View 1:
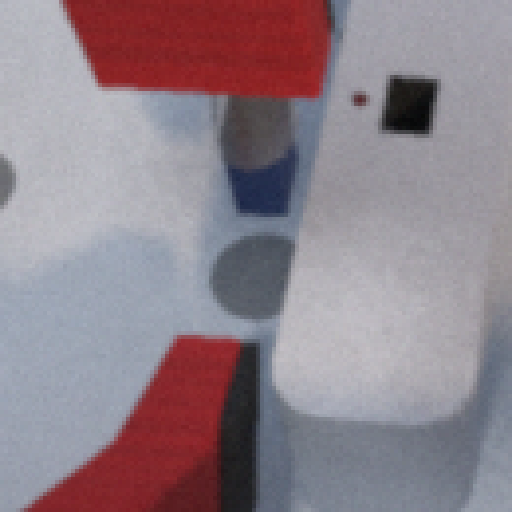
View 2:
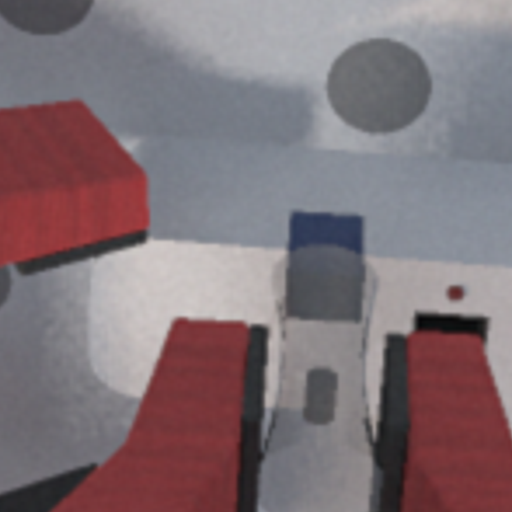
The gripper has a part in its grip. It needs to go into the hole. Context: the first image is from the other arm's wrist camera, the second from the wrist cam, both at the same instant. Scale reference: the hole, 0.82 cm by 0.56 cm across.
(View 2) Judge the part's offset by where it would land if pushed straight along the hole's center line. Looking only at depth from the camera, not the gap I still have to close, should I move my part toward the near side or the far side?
Toward the far side.
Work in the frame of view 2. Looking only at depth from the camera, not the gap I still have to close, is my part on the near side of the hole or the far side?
It's on the near side.
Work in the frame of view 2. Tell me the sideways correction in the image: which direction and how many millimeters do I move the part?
Right, 13.4 mm
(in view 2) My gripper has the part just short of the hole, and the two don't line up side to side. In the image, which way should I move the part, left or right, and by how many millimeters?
Right, 13.4 mm
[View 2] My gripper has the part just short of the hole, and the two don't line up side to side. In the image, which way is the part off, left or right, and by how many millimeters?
Left, 13.4 mm
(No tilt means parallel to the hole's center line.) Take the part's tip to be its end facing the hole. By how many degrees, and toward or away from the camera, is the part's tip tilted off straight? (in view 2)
2 degrees, away from the camera.
